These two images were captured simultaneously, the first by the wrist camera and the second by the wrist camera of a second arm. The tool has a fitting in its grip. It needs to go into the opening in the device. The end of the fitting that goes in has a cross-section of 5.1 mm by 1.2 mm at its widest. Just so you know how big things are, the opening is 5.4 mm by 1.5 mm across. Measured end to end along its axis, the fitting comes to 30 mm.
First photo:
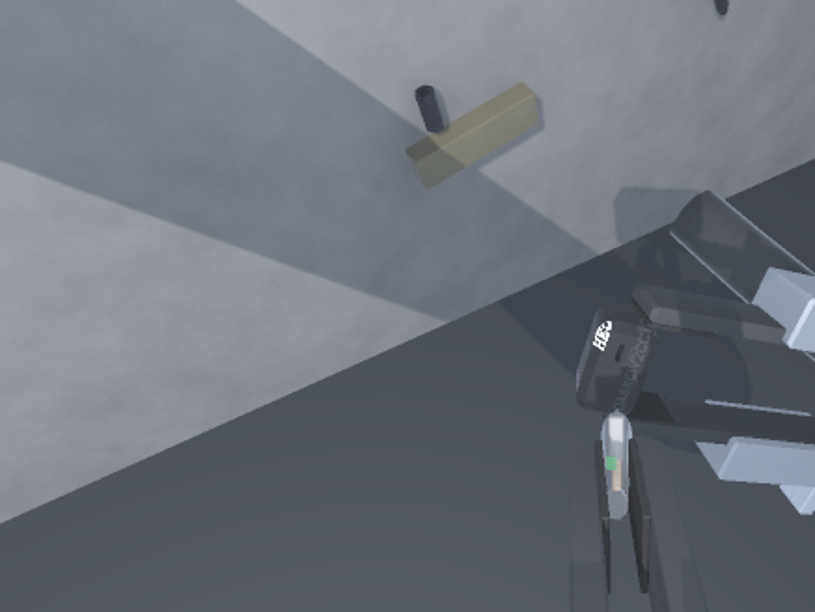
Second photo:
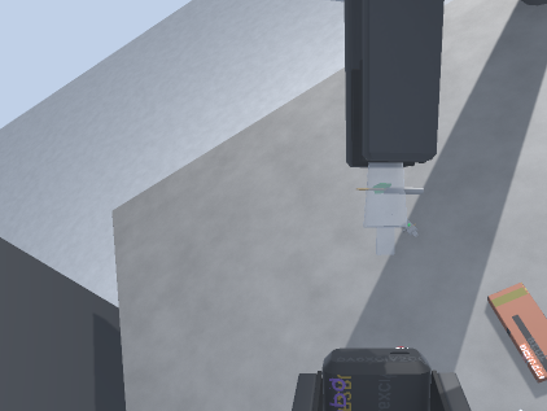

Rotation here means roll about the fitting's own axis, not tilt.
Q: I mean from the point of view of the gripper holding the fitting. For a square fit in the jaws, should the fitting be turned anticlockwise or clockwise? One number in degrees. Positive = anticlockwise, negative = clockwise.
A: 0
